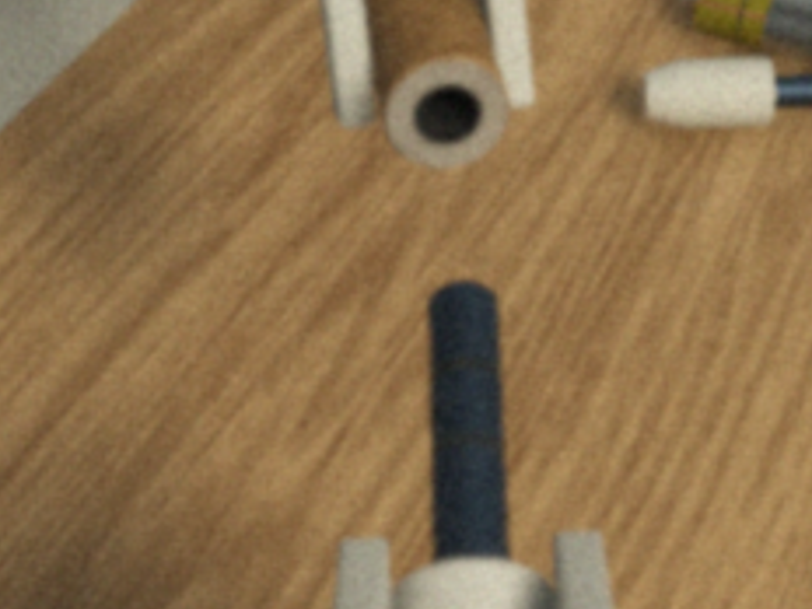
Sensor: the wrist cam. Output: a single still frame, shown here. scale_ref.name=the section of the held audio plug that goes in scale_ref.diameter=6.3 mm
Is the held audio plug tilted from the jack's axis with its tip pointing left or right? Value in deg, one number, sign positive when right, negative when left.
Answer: 11
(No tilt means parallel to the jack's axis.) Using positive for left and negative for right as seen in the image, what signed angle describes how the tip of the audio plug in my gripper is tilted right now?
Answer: -11°
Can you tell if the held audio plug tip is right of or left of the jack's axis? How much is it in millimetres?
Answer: 3.4 mm left
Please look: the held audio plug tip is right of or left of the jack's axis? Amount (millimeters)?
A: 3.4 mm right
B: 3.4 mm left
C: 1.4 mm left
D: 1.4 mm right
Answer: B
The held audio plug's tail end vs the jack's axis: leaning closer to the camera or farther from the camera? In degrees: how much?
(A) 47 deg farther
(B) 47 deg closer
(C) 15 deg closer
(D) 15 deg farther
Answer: D
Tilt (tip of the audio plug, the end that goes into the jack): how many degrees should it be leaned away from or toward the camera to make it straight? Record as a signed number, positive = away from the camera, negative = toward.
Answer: 15°
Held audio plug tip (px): (463, 294)
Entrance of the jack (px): (447, 114)
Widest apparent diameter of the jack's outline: 72 px
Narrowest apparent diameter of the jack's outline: 61 px
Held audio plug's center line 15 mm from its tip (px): (467, 437)
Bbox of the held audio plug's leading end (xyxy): [438, 279, 487, 308]
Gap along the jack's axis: 26.7 mm
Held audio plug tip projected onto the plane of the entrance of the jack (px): (418, 136)
